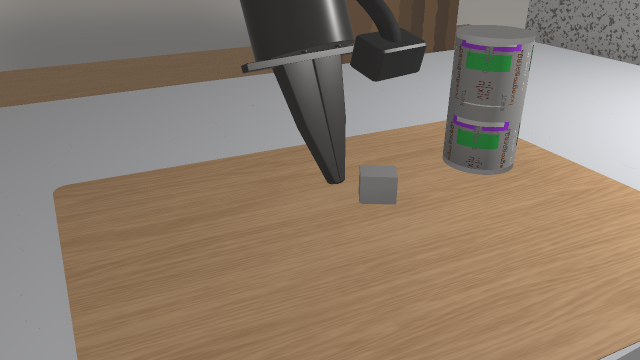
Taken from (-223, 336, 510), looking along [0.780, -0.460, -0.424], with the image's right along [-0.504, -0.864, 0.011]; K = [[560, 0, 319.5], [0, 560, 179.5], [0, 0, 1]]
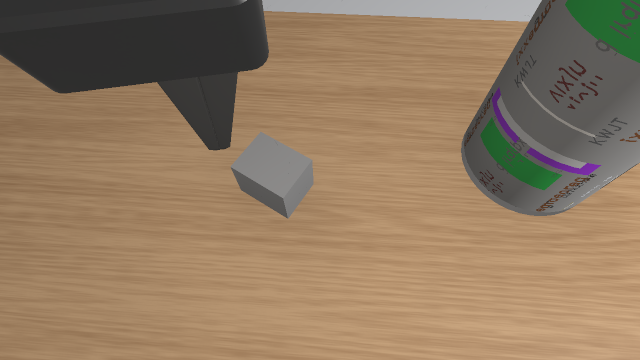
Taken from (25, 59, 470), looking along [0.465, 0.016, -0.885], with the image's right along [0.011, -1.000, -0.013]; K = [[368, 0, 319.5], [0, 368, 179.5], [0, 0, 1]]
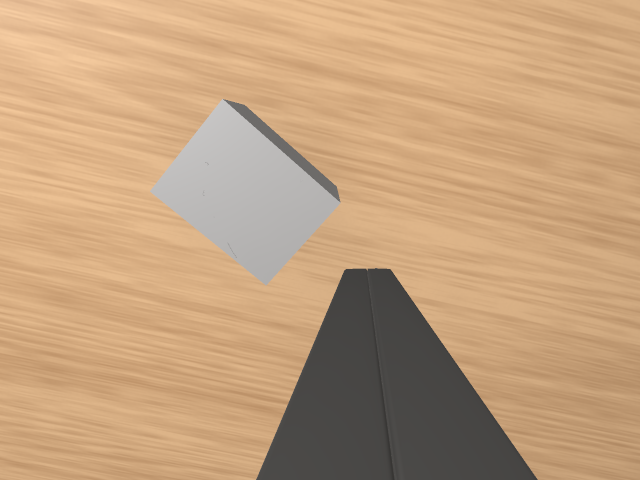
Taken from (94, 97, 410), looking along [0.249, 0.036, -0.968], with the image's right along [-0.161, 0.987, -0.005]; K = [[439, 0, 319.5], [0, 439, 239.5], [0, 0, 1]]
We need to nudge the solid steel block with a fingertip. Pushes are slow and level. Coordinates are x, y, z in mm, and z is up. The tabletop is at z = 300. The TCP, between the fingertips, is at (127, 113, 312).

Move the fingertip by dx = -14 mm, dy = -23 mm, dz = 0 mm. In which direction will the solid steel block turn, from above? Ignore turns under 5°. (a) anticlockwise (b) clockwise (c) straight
c

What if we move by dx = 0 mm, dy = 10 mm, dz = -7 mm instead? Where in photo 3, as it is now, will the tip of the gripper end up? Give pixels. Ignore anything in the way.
(403, 278)
